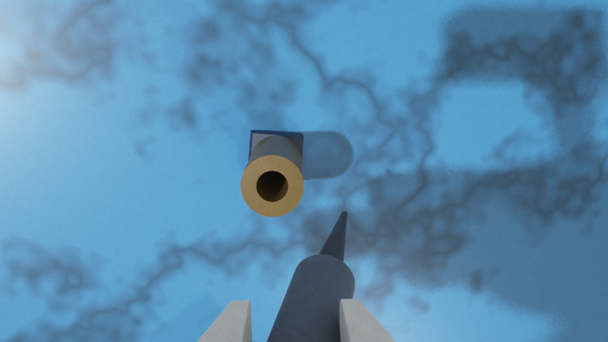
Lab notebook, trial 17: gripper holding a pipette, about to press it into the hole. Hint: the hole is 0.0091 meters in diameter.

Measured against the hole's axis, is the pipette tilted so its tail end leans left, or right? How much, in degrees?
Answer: Left, 12 degrees

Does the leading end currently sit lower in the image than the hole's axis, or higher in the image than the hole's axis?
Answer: Lower

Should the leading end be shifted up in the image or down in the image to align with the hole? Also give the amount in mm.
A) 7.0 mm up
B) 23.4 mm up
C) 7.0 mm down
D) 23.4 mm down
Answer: A

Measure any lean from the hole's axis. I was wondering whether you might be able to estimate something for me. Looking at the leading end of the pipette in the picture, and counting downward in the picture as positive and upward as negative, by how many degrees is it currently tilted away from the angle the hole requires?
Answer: -11°

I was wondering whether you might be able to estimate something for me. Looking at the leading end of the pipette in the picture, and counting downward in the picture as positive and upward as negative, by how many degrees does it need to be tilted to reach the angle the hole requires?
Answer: +11°
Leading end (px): (344, 213)
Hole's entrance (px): (272, 186)
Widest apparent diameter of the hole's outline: 32 px
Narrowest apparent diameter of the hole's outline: 31 px
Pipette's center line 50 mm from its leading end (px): (312, 321)
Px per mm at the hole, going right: 3.5
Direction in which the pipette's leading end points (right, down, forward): [0.20, -0.37, 0.91]

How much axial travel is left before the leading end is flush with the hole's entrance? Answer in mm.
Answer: Unclear from nearly end-on: about 1 to 19 mm. A side view would help.
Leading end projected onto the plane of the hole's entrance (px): (343, 210)
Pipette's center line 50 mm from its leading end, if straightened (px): (366, 279)
